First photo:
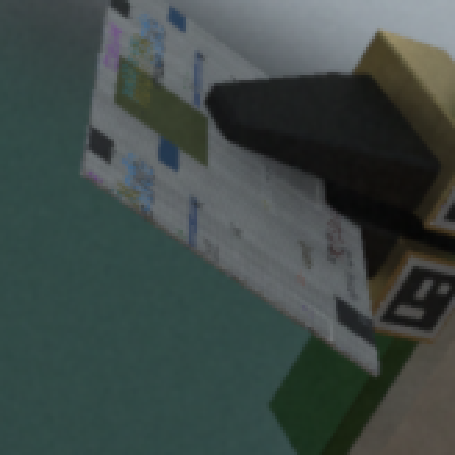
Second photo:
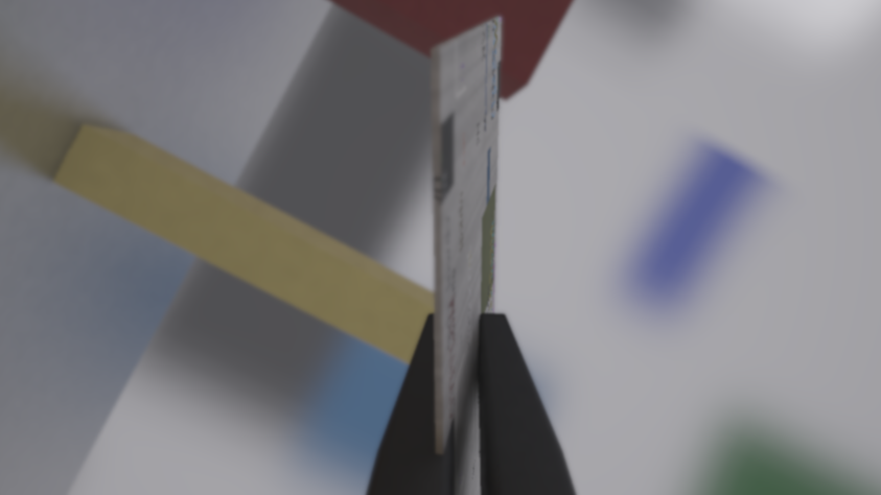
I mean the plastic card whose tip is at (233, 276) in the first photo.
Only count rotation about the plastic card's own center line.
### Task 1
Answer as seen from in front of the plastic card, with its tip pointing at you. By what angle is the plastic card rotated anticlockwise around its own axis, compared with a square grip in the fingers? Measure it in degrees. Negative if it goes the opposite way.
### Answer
-10
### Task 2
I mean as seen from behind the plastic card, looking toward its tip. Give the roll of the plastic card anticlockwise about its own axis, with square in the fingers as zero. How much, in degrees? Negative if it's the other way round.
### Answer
10
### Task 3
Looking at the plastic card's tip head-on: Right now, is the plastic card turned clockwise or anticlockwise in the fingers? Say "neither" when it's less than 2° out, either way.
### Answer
clockwise
